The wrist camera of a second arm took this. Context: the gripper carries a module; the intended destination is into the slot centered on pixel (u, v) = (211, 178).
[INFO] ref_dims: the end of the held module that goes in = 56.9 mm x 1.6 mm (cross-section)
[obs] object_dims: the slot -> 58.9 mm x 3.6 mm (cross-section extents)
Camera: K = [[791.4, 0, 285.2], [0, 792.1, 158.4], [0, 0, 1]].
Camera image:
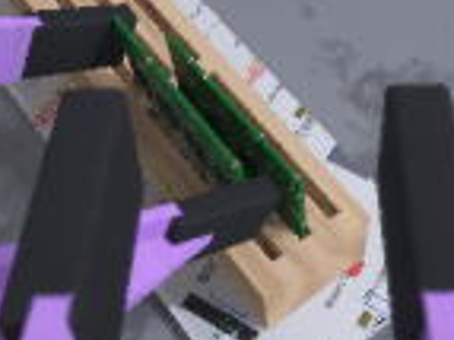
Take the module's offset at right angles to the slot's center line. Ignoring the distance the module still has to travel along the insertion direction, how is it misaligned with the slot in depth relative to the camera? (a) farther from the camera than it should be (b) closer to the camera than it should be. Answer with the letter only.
a
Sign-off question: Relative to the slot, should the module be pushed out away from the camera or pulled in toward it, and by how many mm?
In toward the camera, 7.4 mm
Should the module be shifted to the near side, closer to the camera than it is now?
Yes
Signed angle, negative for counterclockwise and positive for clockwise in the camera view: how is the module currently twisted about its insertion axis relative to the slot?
2°
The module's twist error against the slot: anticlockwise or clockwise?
The twist error is clockwise.
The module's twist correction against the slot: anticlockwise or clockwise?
The twist correction is anticlockwise.
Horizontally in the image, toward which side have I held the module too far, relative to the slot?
The left.
